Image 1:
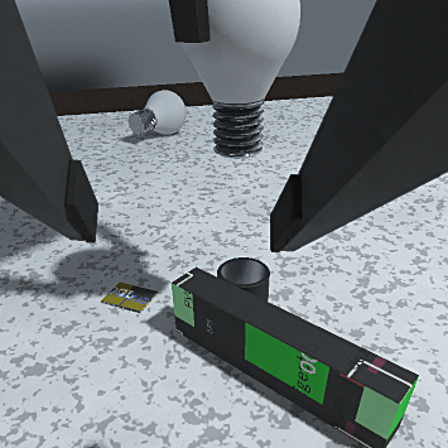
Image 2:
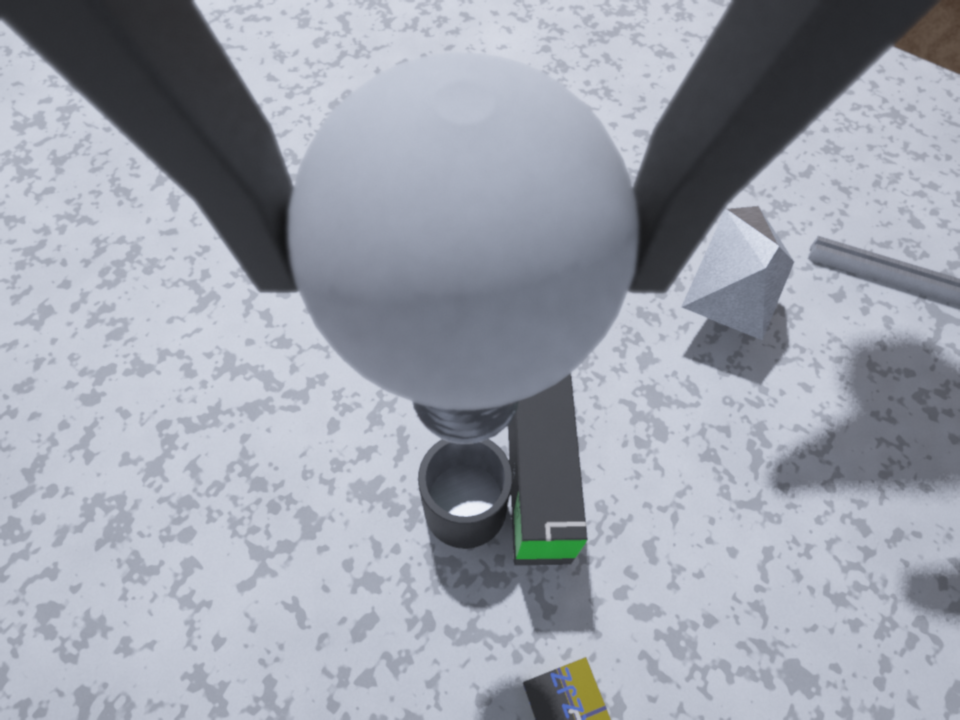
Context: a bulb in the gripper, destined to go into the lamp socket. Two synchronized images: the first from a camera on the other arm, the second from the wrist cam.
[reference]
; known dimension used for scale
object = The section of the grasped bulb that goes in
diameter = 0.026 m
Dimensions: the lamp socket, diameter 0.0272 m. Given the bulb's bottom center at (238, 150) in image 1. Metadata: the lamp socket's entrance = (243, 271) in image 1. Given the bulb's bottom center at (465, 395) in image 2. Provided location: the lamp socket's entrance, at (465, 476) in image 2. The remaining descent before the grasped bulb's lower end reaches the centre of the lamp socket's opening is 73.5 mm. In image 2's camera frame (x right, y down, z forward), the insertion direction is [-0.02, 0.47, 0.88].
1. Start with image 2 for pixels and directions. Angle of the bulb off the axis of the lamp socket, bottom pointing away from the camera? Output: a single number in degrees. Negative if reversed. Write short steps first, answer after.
Bottom at (465, 395)
50 mm back along its center line: (464, 270)
If it were straight, that would be at (464, 268)
The difference has a component of 2.4 px closer to the camera
At about 4.77 px/mm, that's 2.4 / 4.77 = 0.5 mm
Its upper end leans asin(0.5 / 50) = 1° that way, so its bottom points farther from the camera
Answer: 1
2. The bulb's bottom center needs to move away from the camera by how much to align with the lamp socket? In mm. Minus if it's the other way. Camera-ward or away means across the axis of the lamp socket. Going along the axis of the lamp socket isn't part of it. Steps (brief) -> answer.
Image 2: bottom at (465, 395), lamp socket at (465, 476)
Image 1: bottom at (238, 150), lamp socket at (243, 271)
Let g be the gap along the axis, d the offset away from image 2's camera, and s the offset to the right in image 2
s ≈ 0.0 mm
In image 2 it looks 19.0 mm out along the axis: 0.32 g + 0.95 d = 19.0
In image 1 it looks 62.4 mm out along the axis: 0.83 g - 0.35 d - 0.44 s = 62.4
Solving: g = 73.2 mm, d = -4.7 mm
Answer: 4.7
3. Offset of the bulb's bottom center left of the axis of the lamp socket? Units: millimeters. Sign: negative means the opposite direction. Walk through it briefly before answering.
Bottom at (465, 395), lamp socket at (465, 476)
Gap along the axis ≈ 73.5 mm
Pushed straight in, it lands at (465, 490)
Its miss has a component of 0.1 px right
Scale that way ≈ 2.95 px/mm
Offset = 0.1 / 2.95 = 0.0 mm
Answer: 0.0
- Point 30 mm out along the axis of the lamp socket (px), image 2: (465, 444)
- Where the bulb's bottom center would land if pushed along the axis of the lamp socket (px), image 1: (237, 268)
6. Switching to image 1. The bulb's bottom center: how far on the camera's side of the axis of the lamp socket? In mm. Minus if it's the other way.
-3.0
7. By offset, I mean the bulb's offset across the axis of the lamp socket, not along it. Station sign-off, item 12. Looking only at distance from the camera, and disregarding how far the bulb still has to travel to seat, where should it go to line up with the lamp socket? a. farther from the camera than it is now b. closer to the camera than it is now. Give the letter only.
b
